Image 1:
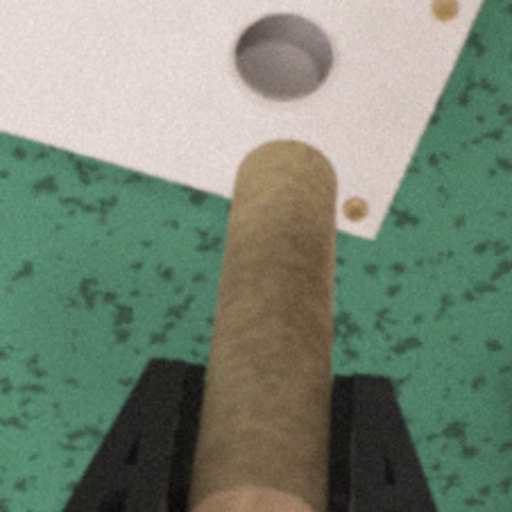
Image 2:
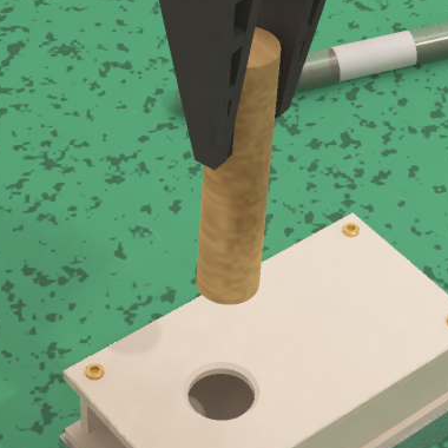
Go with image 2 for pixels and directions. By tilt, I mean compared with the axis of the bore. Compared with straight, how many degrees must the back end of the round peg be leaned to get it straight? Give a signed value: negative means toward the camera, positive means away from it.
-2°
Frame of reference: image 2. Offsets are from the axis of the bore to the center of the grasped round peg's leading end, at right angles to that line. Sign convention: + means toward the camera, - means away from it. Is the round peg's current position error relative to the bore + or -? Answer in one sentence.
The error is +.
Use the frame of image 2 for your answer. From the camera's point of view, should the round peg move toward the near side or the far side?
Toward the far side.
